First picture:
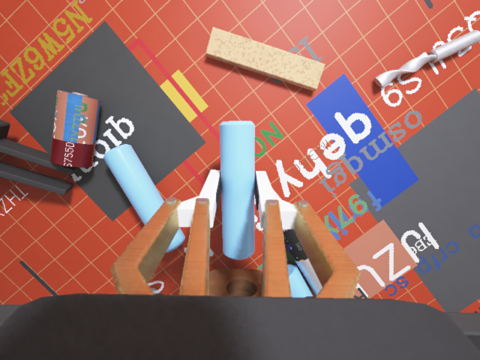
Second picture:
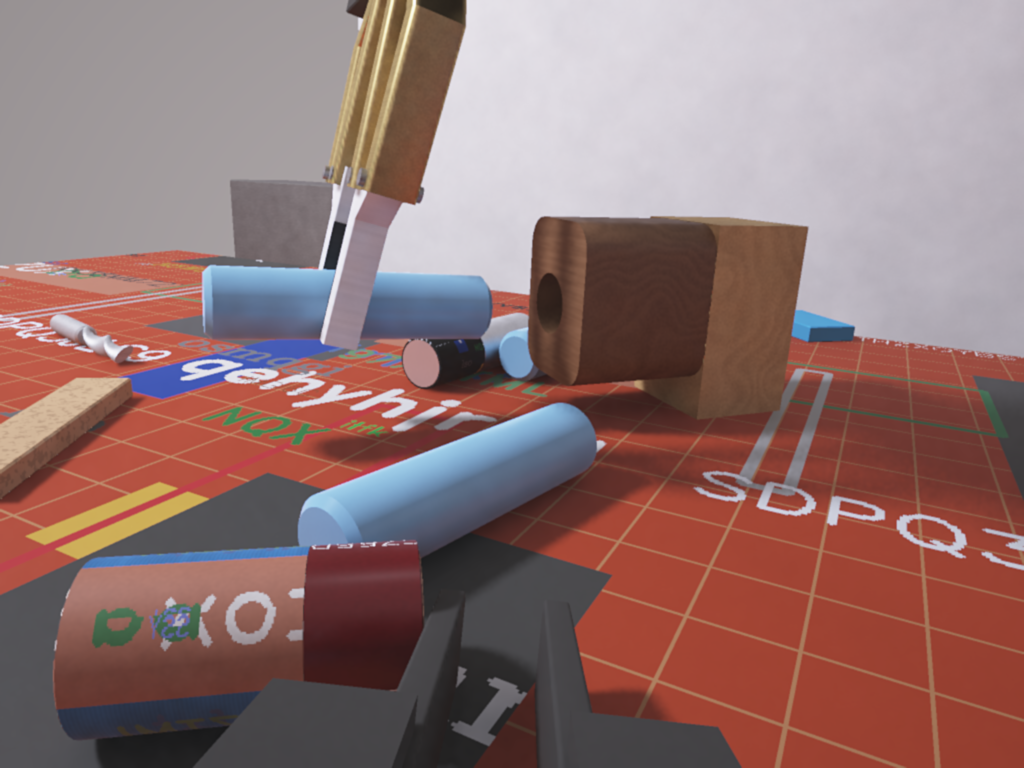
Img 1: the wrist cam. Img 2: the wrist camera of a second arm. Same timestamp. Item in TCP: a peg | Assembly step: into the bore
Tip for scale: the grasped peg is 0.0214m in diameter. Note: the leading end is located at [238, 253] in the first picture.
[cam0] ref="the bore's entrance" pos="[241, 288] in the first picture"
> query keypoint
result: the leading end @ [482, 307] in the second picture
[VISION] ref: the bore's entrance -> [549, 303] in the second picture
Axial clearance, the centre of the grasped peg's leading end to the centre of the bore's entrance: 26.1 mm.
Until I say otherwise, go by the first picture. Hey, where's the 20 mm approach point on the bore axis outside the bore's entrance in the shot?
[242, 261]
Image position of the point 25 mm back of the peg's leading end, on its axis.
[238, 218]
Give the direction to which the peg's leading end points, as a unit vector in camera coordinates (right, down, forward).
[0.01, 0.98, 0.21]
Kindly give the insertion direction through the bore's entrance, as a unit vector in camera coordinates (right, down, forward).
[-0.02, 0.99, 0.16]
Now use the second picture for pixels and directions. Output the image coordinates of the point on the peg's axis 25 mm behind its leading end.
[411, 306]
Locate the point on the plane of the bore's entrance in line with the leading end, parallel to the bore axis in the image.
[552, 304]
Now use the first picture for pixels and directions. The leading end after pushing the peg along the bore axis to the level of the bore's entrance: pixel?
[237, 288]
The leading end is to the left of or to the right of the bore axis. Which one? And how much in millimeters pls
2.7 mm left
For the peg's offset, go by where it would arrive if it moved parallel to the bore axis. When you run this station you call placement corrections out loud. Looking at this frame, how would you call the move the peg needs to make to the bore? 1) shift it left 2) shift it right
2
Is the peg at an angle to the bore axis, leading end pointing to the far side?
Yes
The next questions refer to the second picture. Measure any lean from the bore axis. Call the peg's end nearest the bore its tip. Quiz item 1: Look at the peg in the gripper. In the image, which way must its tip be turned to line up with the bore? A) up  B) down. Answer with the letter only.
A
